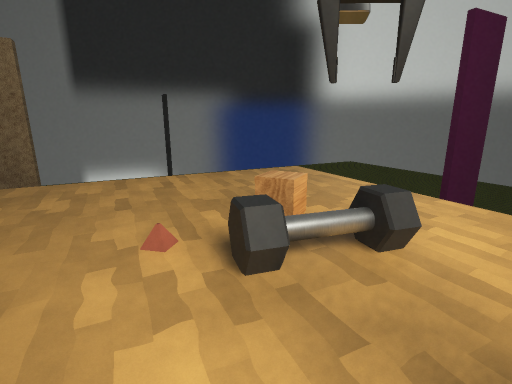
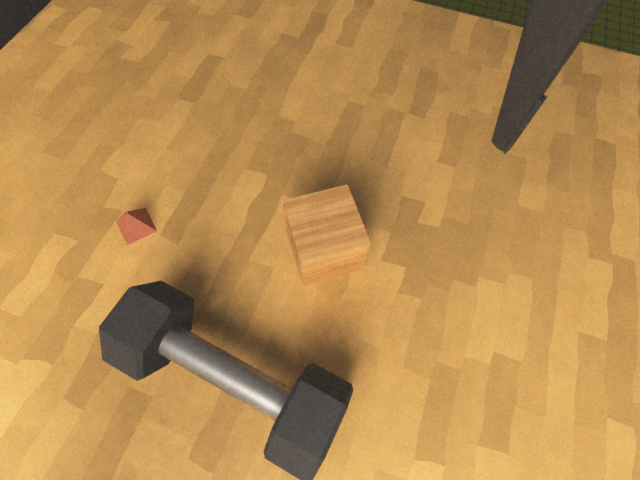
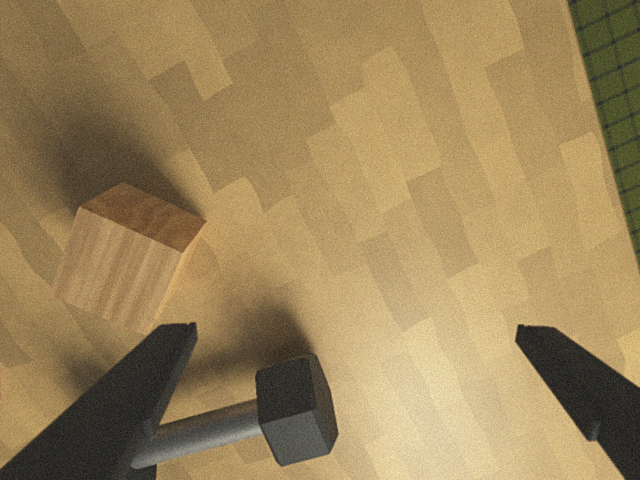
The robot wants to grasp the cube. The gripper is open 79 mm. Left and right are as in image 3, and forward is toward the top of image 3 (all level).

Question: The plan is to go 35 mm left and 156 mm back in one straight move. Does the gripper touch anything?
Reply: No
